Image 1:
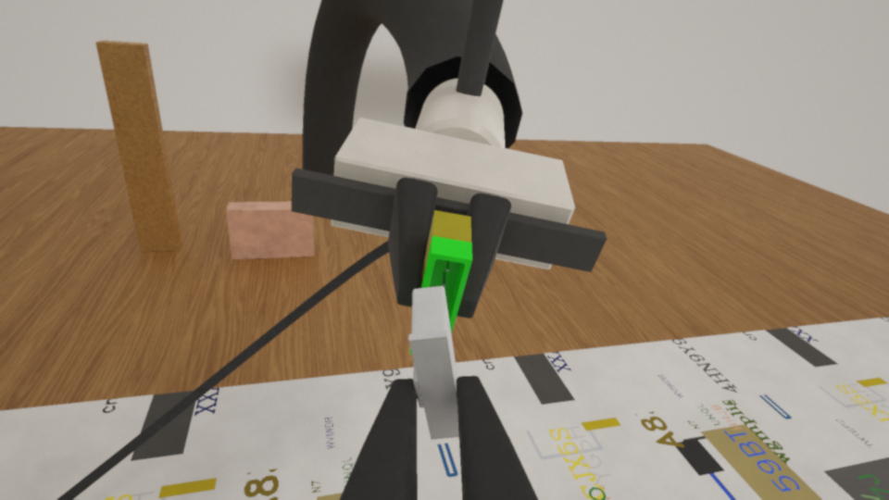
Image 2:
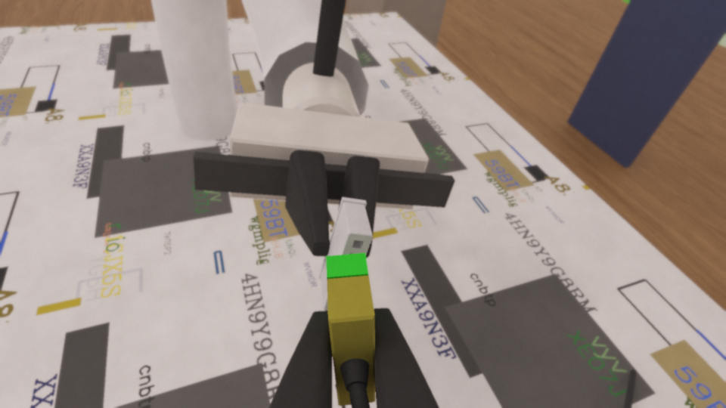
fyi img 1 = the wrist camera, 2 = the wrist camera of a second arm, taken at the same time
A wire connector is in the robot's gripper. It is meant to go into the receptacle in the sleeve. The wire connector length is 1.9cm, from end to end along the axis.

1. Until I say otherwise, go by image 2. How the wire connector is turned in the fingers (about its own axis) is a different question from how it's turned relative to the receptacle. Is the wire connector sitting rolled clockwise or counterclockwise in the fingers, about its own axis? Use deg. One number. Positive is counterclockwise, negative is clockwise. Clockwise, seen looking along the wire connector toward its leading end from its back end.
5
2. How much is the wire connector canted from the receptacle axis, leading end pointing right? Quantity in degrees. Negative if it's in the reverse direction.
3
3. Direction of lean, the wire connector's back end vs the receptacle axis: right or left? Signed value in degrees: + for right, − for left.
-3
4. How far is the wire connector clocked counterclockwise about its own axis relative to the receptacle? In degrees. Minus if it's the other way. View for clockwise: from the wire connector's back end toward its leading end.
17
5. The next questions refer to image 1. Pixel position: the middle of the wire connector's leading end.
(437, 337)
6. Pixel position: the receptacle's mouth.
(438, 310)
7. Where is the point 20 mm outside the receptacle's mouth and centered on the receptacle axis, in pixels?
(435, 360)
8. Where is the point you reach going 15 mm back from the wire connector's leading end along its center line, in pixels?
(438, 379)
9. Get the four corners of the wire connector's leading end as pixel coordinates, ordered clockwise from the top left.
(412, 288), (444, 285), (457, 379), (431, 382)
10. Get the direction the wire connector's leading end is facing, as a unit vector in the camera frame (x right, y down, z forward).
[-0.03, -0.59, 0.81]
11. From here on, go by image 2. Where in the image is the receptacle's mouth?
(348, 301)
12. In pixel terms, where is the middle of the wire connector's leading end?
(346, 275)
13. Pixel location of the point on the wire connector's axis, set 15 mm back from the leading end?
(342, 247)
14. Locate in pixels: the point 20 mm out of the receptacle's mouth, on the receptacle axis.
(345, 259)
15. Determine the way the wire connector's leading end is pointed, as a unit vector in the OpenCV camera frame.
[0.15, 0.58, -0.80]
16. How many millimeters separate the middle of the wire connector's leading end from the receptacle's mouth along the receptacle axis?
11.5 mm
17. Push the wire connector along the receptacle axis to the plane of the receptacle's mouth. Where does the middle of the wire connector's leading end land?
(348, 301)
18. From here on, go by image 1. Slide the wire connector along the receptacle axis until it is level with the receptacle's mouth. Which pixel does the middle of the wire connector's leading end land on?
(438, 310)
